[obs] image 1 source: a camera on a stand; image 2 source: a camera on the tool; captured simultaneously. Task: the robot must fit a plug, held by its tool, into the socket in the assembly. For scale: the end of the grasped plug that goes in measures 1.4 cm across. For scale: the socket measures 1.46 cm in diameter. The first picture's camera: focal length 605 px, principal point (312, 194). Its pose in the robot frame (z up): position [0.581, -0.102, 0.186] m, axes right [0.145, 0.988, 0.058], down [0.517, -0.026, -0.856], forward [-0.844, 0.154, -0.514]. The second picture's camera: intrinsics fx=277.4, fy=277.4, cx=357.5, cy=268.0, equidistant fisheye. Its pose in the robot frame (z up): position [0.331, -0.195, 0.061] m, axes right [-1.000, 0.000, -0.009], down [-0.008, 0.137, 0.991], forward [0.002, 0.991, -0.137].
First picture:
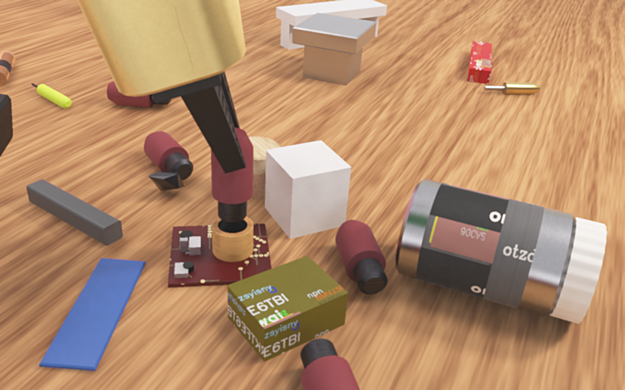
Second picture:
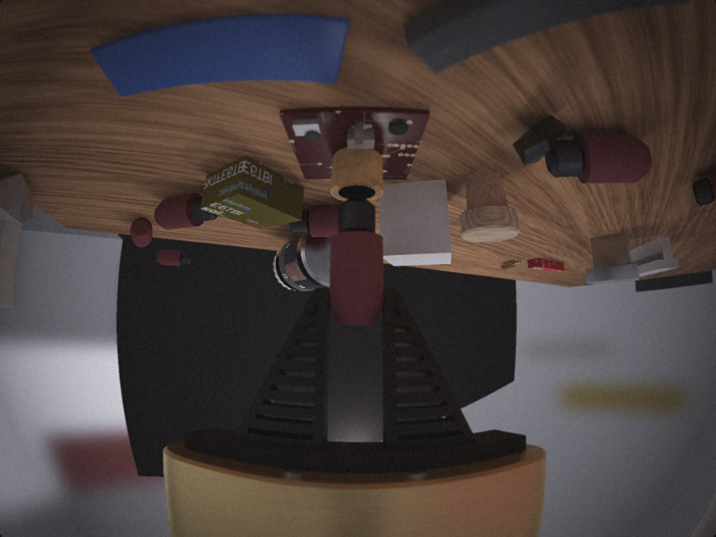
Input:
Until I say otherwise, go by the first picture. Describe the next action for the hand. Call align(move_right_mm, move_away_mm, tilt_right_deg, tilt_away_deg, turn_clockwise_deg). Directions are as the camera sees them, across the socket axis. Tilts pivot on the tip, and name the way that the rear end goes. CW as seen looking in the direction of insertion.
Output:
align(0.1, -0.2, -1, 0, 0)
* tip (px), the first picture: (232, 217)
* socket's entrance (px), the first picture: (232, 225)
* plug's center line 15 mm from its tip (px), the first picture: (232, 191)
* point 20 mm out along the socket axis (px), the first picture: (232, 190)
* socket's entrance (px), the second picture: (356, 192)
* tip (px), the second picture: (357, 202)
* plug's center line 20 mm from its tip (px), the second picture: (356, 253)
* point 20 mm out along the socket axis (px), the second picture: (356, 242)
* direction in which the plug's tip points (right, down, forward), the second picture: [0.01, -0.99, 0.13]
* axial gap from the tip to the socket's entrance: 4.1 mm
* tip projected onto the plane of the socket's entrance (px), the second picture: (357, 192)
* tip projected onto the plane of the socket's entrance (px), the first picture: (232, 224)
